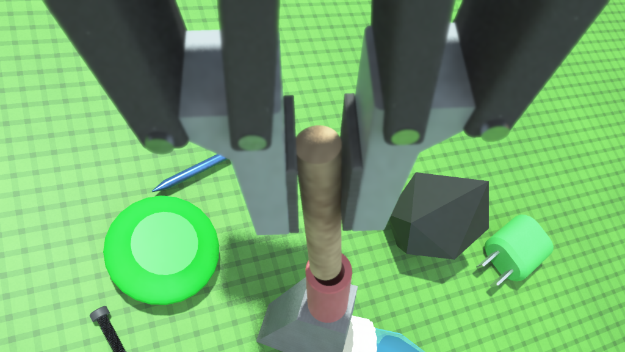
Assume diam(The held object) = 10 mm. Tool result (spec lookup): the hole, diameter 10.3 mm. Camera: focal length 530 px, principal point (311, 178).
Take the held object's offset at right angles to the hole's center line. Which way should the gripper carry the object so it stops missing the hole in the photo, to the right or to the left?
It should carry it to the right.

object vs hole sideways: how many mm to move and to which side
1 mm, right

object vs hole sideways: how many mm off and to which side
1 mm, left

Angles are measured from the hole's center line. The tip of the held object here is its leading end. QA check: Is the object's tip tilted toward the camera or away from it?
The tip is tilted 1.7° toward the camera.

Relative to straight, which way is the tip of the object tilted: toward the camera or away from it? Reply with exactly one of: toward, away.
toward

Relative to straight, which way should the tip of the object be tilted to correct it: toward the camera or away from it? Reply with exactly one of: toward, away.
away

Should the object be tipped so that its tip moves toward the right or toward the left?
Its tip should move toward the left.

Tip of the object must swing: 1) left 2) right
1
